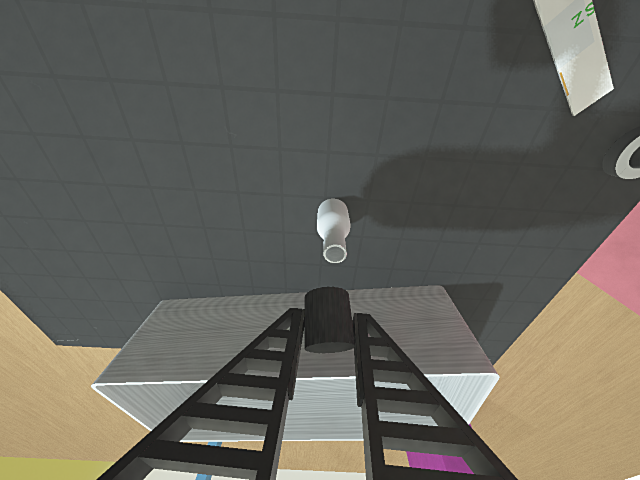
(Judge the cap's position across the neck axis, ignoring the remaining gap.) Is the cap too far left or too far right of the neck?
left
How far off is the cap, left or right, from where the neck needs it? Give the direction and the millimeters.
4.2 mm left
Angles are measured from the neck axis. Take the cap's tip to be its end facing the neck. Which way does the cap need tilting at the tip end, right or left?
Right
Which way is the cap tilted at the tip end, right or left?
Left
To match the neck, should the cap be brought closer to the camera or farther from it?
Farther
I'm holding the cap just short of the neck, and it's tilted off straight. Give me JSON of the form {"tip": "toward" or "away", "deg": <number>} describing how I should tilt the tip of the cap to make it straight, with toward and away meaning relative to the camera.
{"tip": "away", "deg": 19.7}
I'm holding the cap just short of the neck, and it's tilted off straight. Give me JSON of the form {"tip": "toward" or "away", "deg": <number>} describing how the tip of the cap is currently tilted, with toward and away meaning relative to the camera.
{"tip": "toward", "deg": 19.7}
